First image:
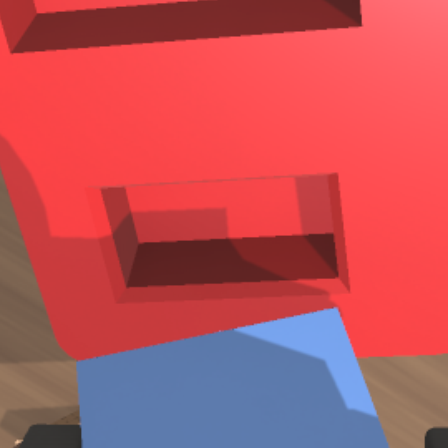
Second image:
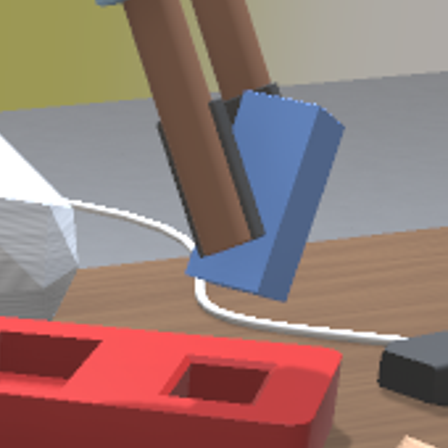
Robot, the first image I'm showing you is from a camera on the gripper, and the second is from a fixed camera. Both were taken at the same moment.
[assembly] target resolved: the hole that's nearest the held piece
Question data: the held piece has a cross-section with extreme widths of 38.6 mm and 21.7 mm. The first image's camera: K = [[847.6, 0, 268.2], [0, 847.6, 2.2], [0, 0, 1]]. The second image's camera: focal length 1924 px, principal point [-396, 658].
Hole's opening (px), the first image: [220, 241]
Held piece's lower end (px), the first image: [211, 376]
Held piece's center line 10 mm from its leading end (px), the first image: [225, 438]
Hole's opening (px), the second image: [219, 378]
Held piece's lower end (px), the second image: [236, 288]
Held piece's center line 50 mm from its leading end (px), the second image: [292, 121]
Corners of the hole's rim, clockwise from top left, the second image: [191, 356], [270, 364], [249, 402], [166, 393]
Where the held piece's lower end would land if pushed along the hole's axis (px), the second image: [225, 377]
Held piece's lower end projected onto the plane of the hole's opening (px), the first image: [230, 248]

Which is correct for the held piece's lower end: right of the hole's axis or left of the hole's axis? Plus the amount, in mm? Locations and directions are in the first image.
Right, 2.0 mm

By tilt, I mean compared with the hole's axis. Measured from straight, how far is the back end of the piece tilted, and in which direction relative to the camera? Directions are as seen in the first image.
5°, away from the camera

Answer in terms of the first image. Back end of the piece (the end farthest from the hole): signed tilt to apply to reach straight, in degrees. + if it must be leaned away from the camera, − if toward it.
-5°

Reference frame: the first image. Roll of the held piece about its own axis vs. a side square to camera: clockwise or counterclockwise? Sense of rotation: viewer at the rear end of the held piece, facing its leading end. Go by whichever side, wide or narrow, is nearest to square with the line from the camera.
Clockwise

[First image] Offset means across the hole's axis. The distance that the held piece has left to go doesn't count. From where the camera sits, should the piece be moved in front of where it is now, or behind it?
in front

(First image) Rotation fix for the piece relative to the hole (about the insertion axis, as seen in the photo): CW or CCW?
CCW

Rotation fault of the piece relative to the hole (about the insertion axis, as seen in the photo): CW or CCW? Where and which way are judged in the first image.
CW

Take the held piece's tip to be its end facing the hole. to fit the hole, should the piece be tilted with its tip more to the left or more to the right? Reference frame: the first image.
right

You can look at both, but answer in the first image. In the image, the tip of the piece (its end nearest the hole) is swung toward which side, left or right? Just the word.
left
